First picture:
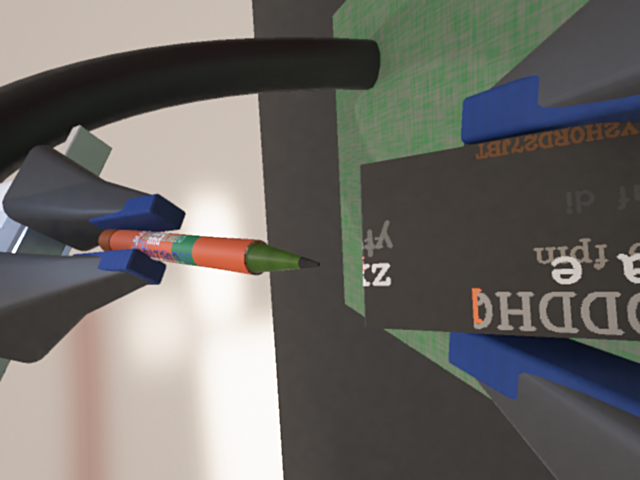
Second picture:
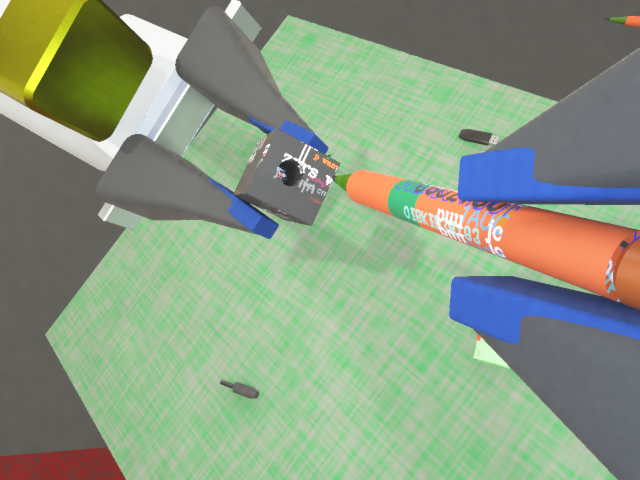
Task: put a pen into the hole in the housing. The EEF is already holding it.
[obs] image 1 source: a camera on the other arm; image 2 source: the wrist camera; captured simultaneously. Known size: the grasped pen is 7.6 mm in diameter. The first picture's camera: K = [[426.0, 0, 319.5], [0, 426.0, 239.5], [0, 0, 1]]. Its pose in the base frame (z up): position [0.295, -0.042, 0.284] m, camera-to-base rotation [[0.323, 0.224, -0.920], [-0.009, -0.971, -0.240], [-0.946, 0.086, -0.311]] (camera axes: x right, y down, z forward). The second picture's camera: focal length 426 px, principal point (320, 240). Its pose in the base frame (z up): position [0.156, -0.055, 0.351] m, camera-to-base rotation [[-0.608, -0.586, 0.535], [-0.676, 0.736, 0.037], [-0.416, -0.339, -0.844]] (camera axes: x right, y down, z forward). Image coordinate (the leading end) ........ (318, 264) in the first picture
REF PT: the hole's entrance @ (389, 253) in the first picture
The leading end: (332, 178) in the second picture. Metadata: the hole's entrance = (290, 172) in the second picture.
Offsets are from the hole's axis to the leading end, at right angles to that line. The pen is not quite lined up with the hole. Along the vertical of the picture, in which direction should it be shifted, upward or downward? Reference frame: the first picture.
Upward
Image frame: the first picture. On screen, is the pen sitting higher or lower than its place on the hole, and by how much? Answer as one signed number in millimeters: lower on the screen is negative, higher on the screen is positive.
-1.3 mm
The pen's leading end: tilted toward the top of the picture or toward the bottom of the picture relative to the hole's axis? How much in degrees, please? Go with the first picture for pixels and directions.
7° down
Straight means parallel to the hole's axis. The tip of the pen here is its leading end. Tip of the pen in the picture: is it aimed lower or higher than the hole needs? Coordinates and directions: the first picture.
lower
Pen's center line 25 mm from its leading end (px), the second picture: (378, 191)
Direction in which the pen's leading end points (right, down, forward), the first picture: [0.77, 0.05, -0.64]
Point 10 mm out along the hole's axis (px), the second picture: (299, 170)
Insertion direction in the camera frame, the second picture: [-0.31, -0.09, 0.95]
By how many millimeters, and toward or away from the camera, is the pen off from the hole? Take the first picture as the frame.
7.2 mm away from the camera.
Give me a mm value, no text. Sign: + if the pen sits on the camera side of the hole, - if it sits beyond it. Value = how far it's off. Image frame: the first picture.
-7.2
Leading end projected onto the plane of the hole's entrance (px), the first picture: (407, 260)
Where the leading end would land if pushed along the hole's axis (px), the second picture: (313, 180)
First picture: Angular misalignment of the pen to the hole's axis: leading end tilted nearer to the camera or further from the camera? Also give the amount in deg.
8° nearer
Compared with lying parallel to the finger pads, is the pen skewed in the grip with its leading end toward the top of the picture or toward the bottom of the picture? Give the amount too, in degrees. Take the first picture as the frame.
9° down
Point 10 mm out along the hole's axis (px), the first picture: (332, 256)
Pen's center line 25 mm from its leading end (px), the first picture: (233, 254)
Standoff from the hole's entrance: 17.2 mm
